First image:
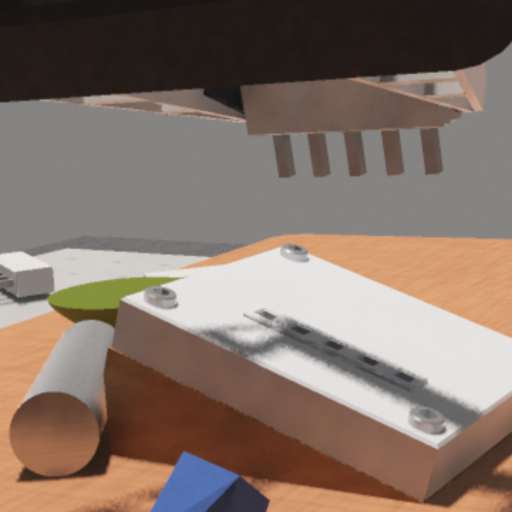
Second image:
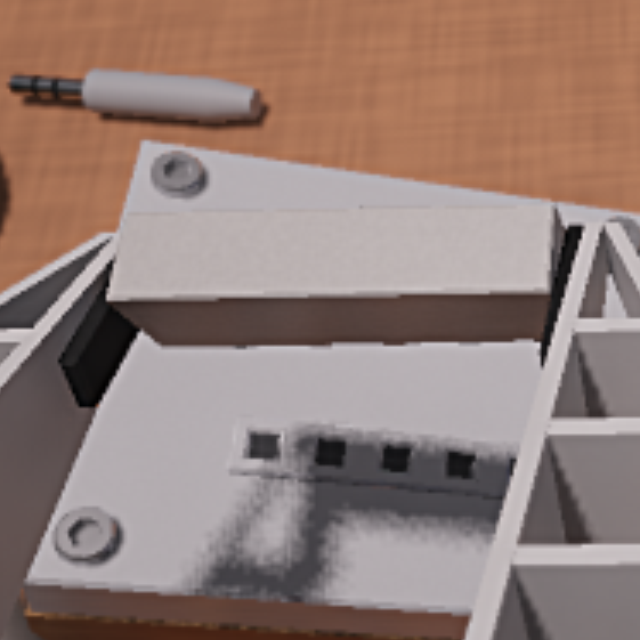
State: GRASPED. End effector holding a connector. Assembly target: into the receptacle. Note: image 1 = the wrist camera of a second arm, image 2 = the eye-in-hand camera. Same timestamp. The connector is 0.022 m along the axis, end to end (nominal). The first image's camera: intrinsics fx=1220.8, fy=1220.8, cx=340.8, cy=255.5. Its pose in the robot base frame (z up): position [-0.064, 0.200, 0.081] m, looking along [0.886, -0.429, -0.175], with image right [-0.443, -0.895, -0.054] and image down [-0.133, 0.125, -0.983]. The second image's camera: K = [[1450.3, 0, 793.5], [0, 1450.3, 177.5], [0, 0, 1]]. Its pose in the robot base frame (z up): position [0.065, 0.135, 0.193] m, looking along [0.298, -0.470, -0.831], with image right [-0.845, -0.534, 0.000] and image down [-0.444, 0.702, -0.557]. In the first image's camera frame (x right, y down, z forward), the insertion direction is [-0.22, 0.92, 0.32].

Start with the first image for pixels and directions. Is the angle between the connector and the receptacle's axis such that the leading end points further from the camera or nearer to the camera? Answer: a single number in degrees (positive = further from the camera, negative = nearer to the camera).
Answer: -3
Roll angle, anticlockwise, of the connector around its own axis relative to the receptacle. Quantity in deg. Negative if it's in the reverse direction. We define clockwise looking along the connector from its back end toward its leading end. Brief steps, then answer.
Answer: Across its leading end, its midline runs from (282, 176) to (440, 172)
Matched to the receptacle, that would run from (282, 176) to (440, 172)
So it's rolled about 0°
So: 0
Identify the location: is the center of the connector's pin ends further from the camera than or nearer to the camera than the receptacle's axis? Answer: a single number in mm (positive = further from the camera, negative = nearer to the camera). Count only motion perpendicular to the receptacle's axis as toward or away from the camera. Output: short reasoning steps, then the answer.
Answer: The first image: leading end at (358, 174), receptacle at (334, 343)
The second image: leading end at (396, 334), receptacle at (397, 457)
Let g be the gap along the axis, d the offset away from the first image's camera, and s the offset to the right in the first image
s ≈ -3.0 mm
In the first image it looks 31.8 mm out along the axis: 0.92 g + 0.39 d = 31.8
In the second image it looks 12.5 mm out along the axis: 0.38 g + 0.78 d + 0.49 s = 12.5
Solving: g = 34.0 mm, d = 1.3 mm
So: +1.3
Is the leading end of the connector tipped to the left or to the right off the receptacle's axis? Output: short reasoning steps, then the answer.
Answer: Leading end at (358, 174)
10 mm back along its center line: (350, 122)
If it were straight, that would be at (370, 123)
The difference has a component of 19.3 px to the left
At about 5.4 px/mm, that's 19.3 / 5.4 = 3.6 mm
Its back end leans asin(3.6 / 10) = 21° that way, so its leading end points to the right
So: right
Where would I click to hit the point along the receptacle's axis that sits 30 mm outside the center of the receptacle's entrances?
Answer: (368, 199)
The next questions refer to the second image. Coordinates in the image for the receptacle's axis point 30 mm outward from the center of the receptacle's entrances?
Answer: (423, 352)
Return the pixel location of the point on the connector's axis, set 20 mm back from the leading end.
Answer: (338, 259)
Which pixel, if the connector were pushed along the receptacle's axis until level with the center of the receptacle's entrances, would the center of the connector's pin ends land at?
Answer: (370, 457)
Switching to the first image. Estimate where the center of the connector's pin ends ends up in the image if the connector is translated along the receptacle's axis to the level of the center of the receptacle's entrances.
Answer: (319, 337)
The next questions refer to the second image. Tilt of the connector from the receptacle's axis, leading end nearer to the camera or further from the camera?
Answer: further
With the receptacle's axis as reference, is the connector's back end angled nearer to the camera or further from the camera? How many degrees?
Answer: nearer, 9°
